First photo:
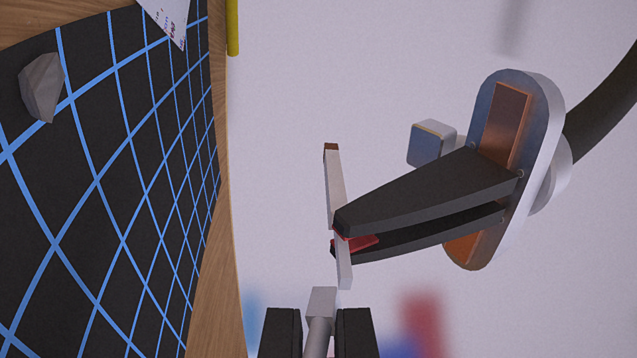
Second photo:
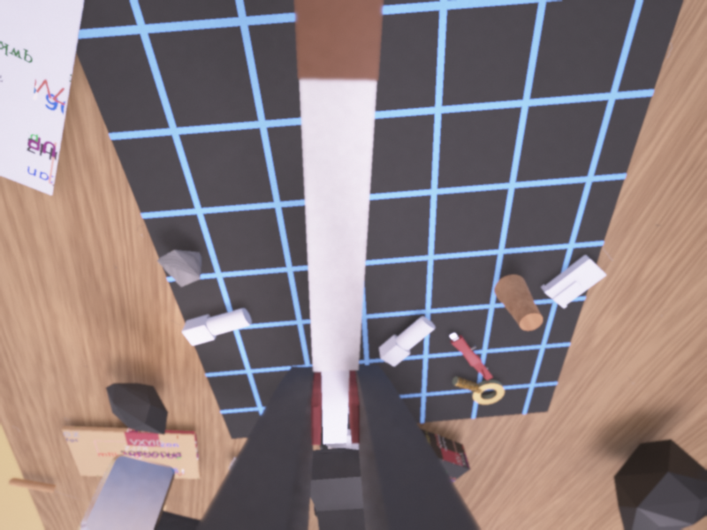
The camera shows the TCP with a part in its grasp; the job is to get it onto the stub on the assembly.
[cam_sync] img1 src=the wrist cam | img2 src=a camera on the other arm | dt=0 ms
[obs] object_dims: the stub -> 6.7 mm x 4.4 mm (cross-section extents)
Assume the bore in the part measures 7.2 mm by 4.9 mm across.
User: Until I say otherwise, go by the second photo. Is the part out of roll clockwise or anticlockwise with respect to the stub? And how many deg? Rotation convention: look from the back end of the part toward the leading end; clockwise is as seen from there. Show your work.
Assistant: Across its leading end, its midline runs from [329, 417] to [364, 425]
Matched to the stub, that would run from [329, 421] to [365, 420]
So it's rolled about 14° anticlockwise
Final answer: anticlockwise, 14°
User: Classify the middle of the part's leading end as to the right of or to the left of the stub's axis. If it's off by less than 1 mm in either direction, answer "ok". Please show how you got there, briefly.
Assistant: Leading end at [347, 421], stub at [334, 436]
Gap along the axis ≈ 2.6 mm
Pushed straight on, it lands at [347, 416]
Its miss has a component of 12.0 px to the right
Scale that way ≈ 3.26 px/mm
Offset = 12.0 / 3.26 = 3.7 mm
Final answer: right
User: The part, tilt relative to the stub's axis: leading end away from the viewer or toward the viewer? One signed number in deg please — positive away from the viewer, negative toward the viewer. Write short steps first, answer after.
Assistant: Leading end at [347, 421]
20 mm back along its center line: [344, 441]
If it were straight, that would be at [345, 452]
The difference has a component of 10.5 px away from the viewer
At about 2.77 px/mm, that's 10.5 / 2.77 = 3.8 mm
Its back end leans asin(3.8 / 20) = 11° that way, so its leading end points toward the viewer
Final answer: -11
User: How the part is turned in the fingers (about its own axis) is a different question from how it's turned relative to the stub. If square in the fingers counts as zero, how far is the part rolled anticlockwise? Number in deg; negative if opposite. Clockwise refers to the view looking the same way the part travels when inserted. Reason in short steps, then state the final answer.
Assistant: Across its leading end, its midline runs from [329, 417] to [364, 425]
Square in the fingers, that would run from [329, 420] to [365, 422]
So it's rolled about 9° anticlockwise
Final answer: 9
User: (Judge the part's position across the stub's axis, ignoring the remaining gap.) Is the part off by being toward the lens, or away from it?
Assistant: Away from the lens, 6.5 mm.
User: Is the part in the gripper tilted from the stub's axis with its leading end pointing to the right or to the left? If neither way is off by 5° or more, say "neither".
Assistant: neither
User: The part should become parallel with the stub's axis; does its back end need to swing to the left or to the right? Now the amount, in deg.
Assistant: right, 2°
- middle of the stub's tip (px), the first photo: [345, 284]
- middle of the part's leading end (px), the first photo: [327, 296]
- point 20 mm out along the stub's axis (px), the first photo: [350, 331]
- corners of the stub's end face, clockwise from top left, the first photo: [340, 278], [353, 278], [350, 290], [338, 289]
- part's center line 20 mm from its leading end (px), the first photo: [317, 342]
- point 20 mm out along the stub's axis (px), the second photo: [334, 468]
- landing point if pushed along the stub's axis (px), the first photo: [327, 290]
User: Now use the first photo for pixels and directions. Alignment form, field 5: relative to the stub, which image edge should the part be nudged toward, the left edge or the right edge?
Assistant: Right edge
